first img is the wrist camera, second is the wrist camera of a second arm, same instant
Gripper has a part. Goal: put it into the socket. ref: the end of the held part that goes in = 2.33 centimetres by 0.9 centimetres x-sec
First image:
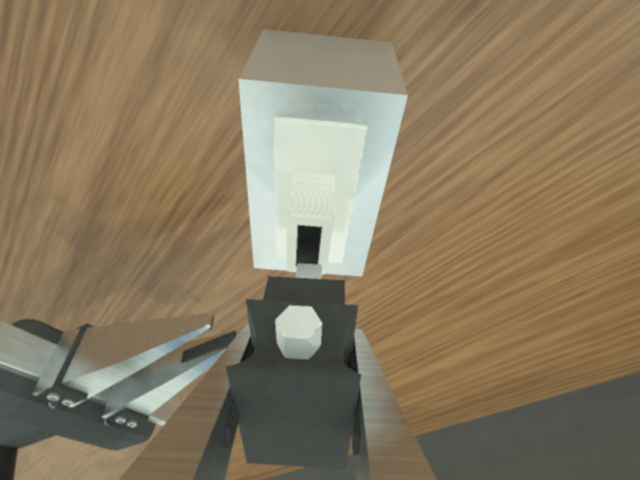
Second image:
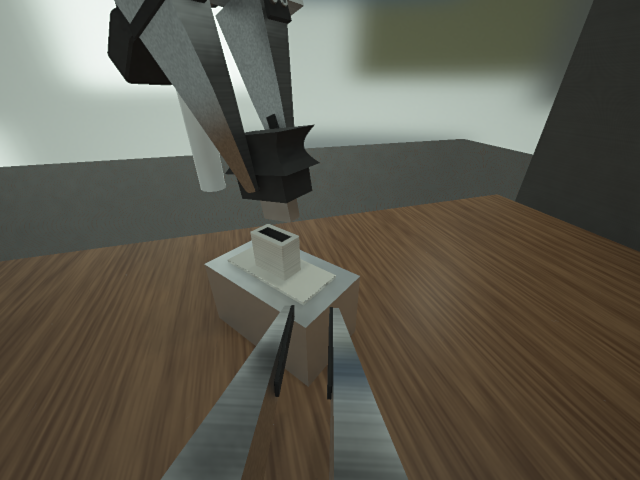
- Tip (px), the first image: (309, 286)
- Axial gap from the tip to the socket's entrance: 13.5 mm

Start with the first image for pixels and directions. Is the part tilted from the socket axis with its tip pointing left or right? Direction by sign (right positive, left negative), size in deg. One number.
+1

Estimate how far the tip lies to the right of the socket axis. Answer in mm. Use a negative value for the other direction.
+1.7

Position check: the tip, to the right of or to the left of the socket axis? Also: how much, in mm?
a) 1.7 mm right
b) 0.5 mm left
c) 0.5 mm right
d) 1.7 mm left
a
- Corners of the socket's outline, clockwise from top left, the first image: (297, 224), (322, 226), (317, 268), (295, 266)

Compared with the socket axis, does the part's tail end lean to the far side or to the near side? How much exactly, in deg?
Near side, 8°

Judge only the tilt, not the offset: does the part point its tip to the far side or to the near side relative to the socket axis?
Far side
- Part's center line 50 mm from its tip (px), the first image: (296, 416)
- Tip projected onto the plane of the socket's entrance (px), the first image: (311, 259)
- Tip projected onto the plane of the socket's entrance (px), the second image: (283, 236)
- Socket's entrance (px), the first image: (308, 247)

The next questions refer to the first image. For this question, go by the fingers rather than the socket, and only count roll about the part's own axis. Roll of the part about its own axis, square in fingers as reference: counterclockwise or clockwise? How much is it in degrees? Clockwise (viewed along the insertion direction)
0°
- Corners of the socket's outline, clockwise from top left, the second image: (257, 231), (267, 226), (291, 236), (281, 242)
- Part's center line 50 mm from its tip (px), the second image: (264, 136)

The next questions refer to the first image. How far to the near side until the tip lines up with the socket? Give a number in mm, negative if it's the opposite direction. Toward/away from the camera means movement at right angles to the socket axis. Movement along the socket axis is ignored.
+7.0

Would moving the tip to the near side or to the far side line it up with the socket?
Near side
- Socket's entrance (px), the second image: (274, 234)
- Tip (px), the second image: (281, 218)
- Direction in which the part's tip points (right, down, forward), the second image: [0.12, 0.89, 0.44]

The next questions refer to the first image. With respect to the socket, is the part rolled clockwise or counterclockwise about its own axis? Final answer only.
Counterclockwise

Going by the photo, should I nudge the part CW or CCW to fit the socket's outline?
Nudge it 3° CW.
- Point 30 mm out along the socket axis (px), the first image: (302, 312)
